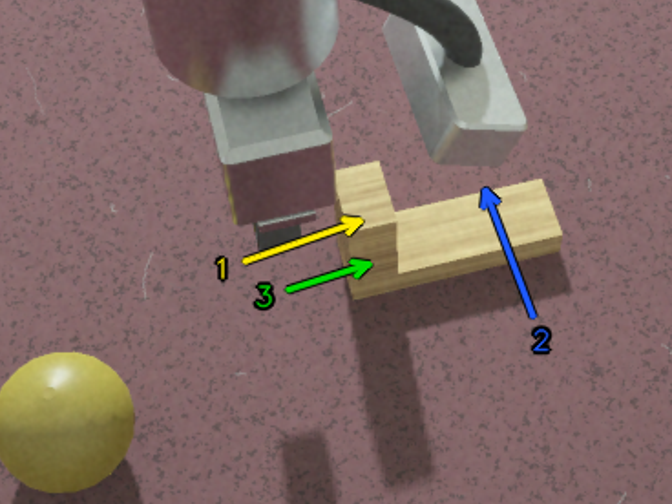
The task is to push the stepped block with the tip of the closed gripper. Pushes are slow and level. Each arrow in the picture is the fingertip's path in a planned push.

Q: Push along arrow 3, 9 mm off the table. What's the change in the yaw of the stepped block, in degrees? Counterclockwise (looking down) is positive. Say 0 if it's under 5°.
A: 0
